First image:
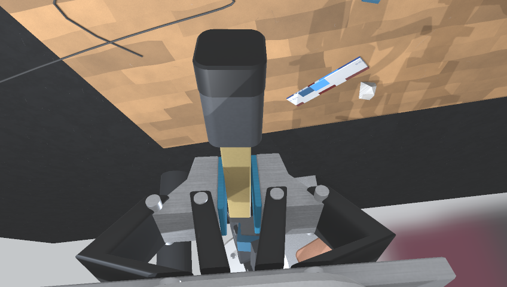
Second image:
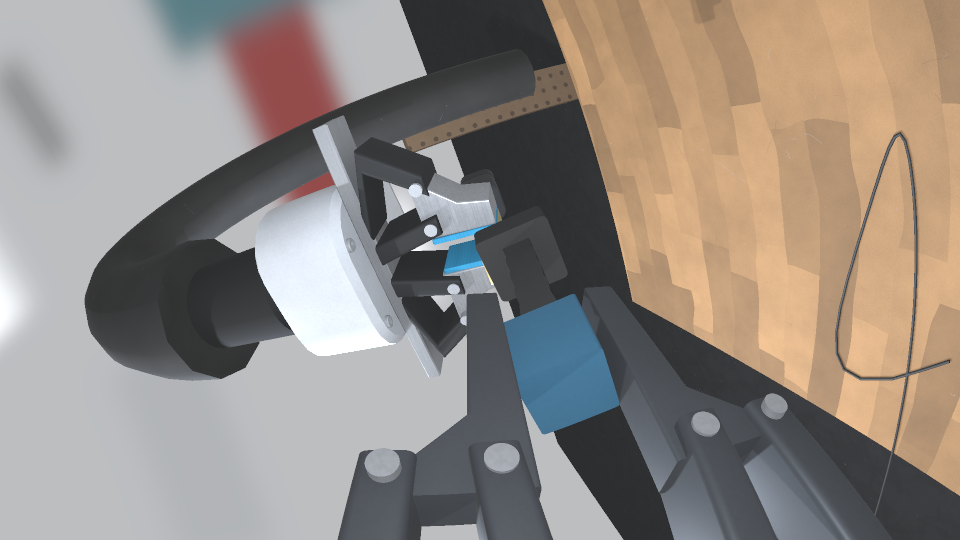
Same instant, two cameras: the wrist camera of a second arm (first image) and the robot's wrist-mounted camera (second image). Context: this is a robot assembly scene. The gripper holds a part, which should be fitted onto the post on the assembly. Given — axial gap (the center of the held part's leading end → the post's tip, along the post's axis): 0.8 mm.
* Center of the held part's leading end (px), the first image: (251, 196)
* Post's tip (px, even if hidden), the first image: (240, 208)
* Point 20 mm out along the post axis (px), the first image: (241, 225)
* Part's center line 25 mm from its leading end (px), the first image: (251, 217)
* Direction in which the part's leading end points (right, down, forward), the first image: [0.01, -0.64, -0.77]
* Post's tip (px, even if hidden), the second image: (502, 269)
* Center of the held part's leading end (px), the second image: (518, 248)
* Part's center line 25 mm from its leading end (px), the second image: (534, 292)
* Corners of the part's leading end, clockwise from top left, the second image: (472, 233), (539, 204), (562, 262), (500, 288)
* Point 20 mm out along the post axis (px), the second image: (512, 305)
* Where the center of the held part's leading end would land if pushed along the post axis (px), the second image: (518, 247)
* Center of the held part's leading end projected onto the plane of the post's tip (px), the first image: (251, 195)
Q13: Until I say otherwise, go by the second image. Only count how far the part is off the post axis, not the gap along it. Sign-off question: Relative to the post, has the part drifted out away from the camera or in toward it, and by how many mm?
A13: In toward the camera, 6 mm
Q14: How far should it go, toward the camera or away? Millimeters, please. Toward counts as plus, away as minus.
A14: -6 mm
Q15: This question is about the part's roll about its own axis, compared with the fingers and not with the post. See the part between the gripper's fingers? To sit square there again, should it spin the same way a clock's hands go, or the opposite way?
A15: It should spin the same way as a clock's hands, by 24°.
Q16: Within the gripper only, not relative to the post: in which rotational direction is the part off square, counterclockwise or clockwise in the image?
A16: Counterclockwise
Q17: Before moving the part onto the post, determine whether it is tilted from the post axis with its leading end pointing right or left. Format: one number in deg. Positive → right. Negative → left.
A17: 0
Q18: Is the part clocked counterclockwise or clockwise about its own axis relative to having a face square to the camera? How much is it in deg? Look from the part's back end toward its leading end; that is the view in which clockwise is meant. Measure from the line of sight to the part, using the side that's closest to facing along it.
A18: 3° counterclockwise
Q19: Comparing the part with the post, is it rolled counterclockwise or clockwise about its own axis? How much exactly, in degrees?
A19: 4° counterclockwise
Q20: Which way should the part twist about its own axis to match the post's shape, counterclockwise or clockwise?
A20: Clockwise
